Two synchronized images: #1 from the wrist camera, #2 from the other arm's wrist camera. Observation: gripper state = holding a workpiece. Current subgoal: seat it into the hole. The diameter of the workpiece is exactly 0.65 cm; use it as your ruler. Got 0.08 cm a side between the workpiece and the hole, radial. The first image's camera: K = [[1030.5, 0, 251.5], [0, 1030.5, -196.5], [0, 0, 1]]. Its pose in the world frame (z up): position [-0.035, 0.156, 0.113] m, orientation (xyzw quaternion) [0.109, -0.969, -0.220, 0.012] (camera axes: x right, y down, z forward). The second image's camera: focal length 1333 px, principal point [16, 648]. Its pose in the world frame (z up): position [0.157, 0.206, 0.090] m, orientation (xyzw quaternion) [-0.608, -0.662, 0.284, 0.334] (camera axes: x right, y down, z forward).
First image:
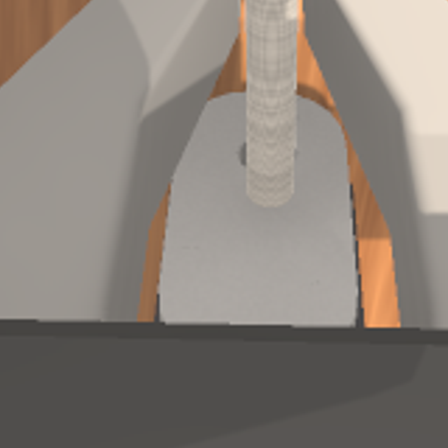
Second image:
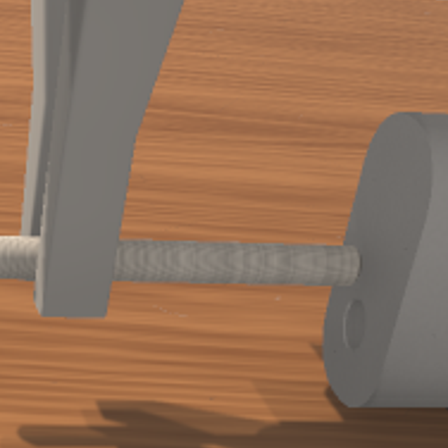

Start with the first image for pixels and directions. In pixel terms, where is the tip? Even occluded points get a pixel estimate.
[269, 193]
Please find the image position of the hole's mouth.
[267, 152]
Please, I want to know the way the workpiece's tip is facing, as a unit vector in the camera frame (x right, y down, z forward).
[0.00, 0.90, 0.43]
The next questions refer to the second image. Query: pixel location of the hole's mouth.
[354, 324]
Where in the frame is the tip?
[355, 266]
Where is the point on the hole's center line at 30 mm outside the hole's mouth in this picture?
[186, 322]
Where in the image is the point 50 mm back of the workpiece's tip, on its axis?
[63, 259]
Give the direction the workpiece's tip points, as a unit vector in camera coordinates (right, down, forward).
[0.98, -0.04, 0.20]
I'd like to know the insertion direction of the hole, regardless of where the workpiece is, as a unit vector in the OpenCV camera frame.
[0.98, -0.04, 0.20]
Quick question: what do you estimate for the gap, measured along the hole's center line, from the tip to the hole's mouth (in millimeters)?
2.4 mm
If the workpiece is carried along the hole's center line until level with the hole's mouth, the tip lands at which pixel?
[368, 266]
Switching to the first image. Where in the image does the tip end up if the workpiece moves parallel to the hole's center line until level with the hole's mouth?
[269, 206]
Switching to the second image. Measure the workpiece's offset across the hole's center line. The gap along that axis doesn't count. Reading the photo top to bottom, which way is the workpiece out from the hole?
Toward the top
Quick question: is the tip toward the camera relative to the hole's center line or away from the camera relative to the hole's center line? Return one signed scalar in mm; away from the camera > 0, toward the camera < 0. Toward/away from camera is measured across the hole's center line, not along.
-3.7
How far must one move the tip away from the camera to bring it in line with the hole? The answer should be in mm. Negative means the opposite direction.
3.7
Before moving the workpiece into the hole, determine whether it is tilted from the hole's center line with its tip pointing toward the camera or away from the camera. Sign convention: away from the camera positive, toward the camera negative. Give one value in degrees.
0.1
